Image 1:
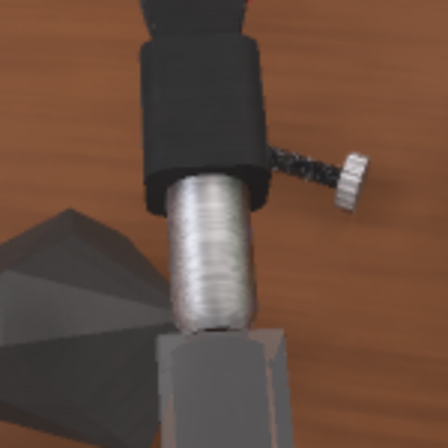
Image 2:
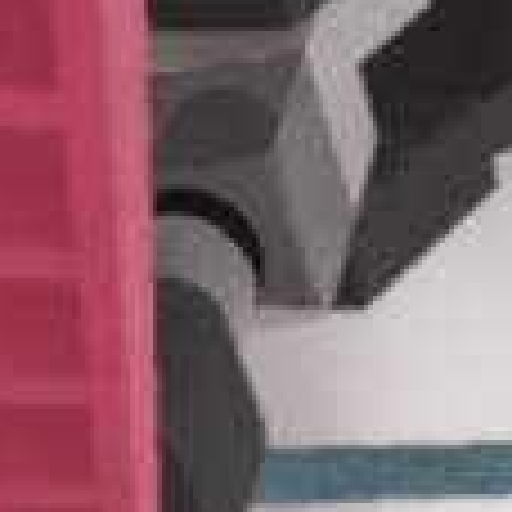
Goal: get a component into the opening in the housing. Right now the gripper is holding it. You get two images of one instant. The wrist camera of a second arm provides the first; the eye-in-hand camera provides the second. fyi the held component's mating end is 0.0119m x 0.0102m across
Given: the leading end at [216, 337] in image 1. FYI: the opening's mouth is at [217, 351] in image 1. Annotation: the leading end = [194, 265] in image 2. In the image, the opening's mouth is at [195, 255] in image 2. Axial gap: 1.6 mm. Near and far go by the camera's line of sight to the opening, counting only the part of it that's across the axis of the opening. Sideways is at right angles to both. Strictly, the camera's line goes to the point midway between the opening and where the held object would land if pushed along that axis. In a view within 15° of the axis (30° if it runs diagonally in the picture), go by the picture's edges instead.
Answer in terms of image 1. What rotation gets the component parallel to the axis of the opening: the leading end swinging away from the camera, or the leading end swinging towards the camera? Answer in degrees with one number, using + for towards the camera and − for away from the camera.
0
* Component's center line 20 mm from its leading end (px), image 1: [206, 182]
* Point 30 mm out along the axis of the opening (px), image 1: [202, 123]
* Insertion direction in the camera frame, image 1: [0.06, 0.93, -0.37]
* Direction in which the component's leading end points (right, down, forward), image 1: [0.06, 0.92, -0.38]
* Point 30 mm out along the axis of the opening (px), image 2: [121, 458]
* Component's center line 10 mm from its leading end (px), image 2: [170, 327]
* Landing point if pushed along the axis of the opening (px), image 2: [197, 255]
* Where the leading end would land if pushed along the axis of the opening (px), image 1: [217, 350]
